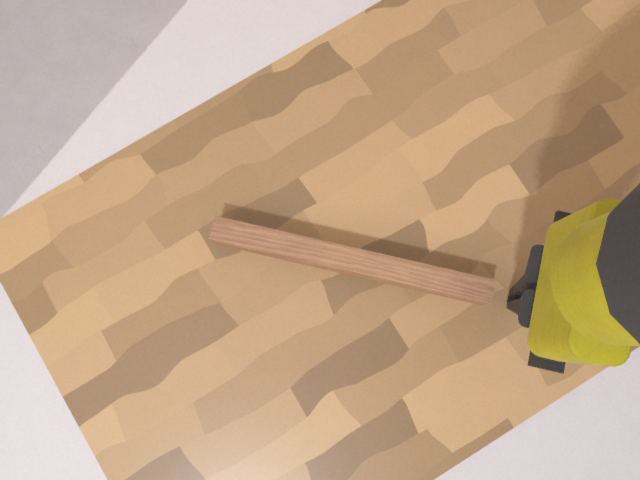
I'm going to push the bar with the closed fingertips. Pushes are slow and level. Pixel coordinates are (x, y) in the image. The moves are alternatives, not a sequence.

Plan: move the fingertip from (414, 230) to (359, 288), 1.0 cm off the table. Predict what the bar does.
It slides, and turns clockwise by about 20° (seen from above).

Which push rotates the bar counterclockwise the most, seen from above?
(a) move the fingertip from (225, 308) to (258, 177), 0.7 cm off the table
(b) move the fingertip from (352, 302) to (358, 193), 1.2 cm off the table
(b)

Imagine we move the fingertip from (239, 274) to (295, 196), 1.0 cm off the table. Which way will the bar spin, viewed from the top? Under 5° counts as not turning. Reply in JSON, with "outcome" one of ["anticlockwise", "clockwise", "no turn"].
{"outcome": "clockwise"}

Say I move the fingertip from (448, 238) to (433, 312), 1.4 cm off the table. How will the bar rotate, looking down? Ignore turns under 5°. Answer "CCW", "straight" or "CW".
CW

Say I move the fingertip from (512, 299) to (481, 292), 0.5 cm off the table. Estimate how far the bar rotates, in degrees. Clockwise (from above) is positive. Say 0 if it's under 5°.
0

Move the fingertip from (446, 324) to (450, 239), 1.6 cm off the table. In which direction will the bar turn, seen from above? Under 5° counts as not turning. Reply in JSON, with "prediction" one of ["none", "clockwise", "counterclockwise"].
{"prediction": "counterclockwise"}

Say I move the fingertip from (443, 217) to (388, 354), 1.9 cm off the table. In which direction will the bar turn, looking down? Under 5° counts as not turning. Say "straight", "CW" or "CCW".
CW

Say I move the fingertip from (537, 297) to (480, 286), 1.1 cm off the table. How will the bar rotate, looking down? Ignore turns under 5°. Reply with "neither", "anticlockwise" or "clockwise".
neither

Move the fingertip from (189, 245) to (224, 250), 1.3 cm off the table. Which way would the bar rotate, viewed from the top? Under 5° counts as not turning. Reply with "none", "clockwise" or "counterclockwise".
none

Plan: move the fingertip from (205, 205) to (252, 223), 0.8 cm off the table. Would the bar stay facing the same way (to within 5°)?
Yes
